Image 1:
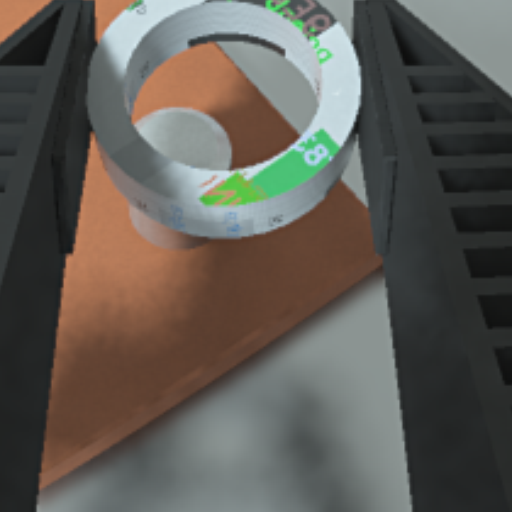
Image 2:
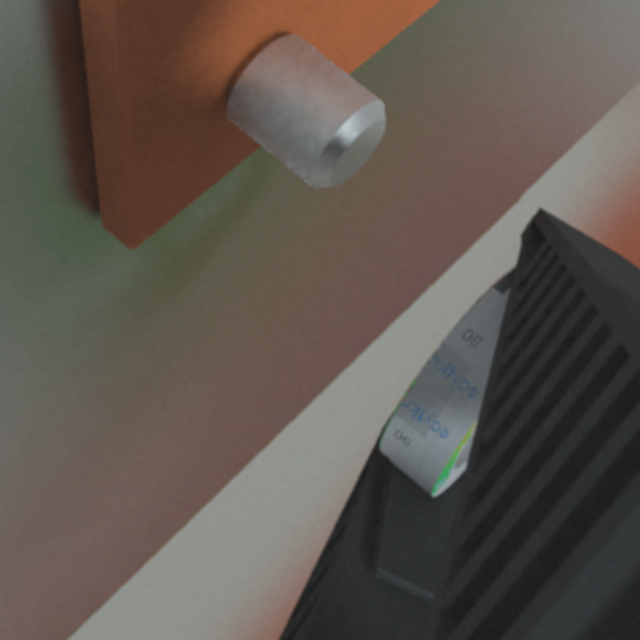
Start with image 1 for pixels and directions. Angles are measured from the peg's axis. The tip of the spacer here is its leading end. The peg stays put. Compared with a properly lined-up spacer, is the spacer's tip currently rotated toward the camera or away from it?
The tip is rotated 3° away from the camera.
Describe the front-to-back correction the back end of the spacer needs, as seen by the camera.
Leaning away from the camera
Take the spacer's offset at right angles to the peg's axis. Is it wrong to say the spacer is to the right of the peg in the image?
No
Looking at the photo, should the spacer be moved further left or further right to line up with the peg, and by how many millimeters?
Further left, 6.4 mm
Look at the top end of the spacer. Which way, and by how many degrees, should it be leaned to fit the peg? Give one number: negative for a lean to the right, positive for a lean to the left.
-3°
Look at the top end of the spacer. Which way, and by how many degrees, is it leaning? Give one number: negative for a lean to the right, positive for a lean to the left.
+3°
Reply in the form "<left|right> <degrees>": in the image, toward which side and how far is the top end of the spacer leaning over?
left 3
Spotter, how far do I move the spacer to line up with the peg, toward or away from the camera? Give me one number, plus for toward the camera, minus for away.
-14.9 mm
